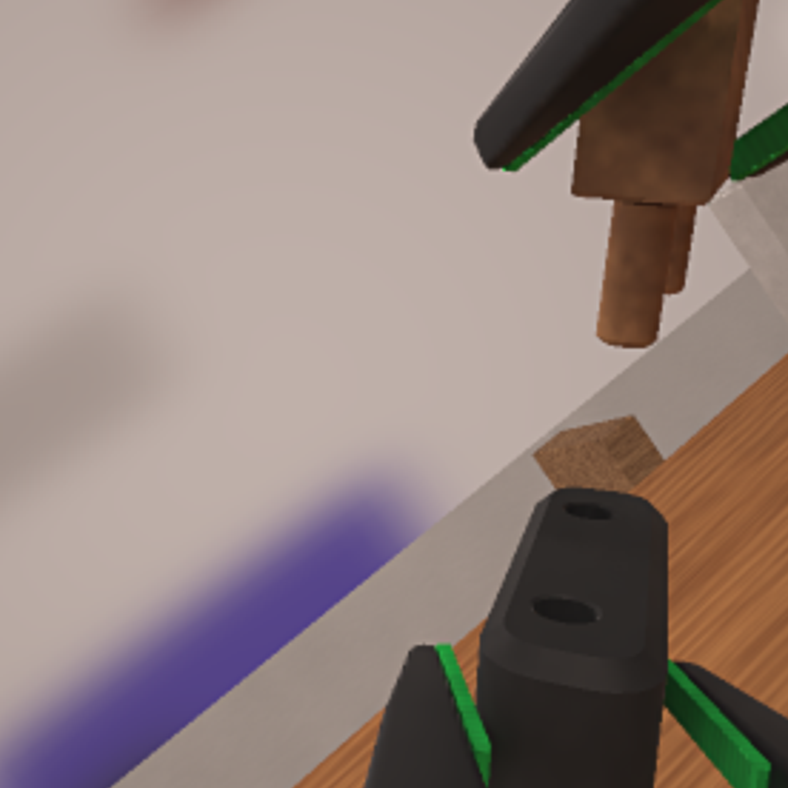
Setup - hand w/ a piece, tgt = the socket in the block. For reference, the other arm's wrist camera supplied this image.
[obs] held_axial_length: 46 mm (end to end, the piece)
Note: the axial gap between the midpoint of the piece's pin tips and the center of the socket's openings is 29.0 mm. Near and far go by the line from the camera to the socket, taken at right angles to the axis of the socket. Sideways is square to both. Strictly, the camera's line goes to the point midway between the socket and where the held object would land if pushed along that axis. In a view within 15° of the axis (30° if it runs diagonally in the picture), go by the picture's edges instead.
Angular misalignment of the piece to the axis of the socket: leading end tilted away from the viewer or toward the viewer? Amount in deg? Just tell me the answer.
Away, 4°
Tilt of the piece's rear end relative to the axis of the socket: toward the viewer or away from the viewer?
Toward
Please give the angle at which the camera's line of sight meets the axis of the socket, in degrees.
69°
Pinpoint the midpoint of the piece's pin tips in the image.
(644, 313)
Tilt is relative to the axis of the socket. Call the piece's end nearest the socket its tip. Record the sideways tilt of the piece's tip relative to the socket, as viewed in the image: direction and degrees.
Left, 2°
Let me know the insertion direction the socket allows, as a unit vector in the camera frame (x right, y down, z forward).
[-0.02, 0.98, 0.21]
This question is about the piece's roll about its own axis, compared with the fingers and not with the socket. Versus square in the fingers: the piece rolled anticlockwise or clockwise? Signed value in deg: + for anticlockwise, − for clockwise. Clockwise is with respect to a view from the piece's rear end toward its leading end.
24
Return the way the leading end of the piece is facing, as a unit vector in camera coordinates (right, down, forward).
[-0.04, 0.96, 0.29]
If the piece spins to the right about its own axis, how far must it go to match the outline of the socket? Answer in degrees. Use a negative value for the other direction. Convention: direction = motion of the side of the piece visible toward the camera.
4
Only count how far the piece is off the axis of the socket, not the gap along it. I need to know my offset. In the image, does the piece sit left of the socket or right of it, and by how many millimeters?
Right of it, 4.6 mm
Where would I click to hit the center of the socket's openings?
(579, 552)
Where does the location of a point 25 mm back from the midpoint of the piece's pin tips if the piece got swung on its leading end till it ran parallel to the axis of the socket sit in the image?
(668, 80)
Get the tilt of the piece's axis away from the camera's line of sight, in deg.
80°
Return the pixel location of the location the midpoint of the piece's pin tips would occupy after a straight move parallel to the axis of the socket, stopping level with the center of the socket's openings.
(619, 556)
